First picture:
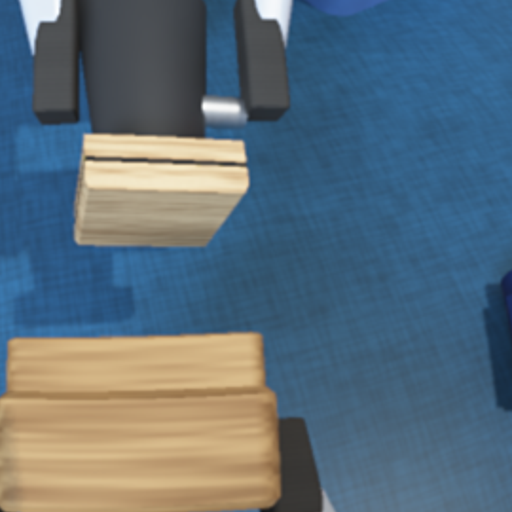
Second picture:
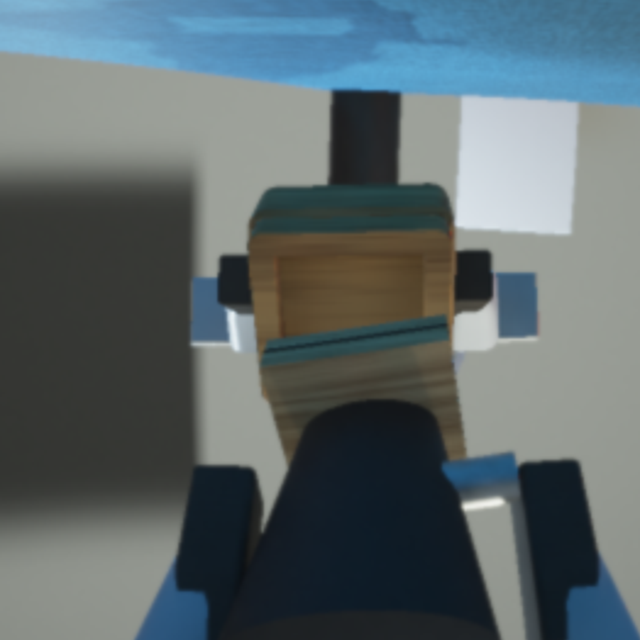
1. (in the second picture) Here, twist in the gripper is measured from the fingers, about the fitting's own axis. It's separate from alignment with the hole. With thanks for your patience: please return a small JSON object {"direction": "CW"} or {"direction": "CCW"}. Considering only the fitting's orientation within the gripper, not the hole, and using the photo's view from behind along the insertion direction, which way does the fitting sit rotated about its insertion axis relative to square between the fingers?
{"direction": "CCW"}
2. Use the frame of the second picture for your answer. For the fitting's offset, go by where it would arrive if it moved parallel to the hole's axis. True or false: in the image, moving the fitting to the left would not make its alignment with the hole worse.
True
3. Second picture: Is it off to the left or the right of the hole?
right
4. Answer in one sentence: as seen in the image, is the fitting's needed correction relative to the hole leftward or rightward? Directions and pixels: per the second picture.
Its needed correction is leftward.
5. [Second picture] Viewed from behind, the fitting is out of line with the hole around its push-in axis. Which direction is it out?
Counterclockwise
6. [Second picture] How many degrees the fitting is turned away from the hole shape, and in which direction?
8.9° counterclockwise
